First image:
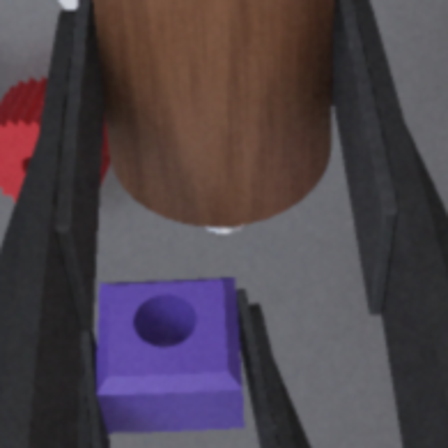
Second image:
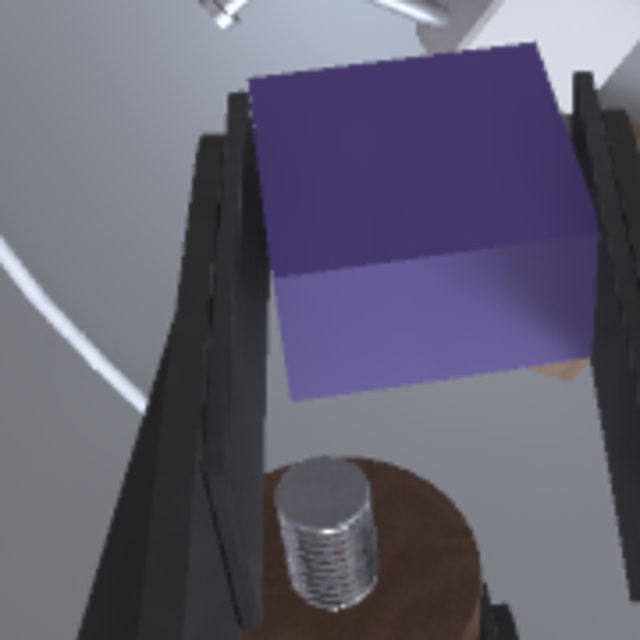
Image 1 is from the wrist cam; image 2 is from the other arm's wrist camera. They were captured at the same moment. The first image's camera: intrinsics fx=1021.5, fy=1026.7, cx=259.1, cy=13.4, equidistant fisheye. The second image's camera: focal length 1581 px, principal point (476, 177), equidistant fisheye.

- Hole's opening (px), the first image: (164, 320)
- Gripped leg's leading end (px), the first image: (223, 210)
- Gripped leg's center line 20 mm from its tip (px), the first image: (219, 118)
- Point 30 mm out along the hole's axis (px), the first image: (150, 212)
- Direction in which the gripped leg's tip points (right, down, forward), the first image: [0.01, 0.78, 0.63]
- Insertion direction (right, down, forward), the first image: [0.01, 0.77, 0.63]
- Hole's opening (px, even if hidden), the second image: (422, 280)
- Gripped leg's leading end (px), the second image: (322, 491)
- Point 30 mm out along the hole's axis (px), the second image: (433, 482)
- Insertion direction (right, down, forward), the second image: [-0.01, -0.74, -0.68]
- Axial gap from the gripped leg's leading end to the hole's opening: 29.3 mm
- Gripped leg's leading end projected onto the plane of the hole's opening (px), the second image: (294, 295)
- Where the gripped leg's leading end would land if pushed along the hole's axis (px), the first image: (229, 315)
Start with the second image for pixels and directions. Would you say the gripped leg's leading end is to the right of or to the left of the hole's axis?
Left
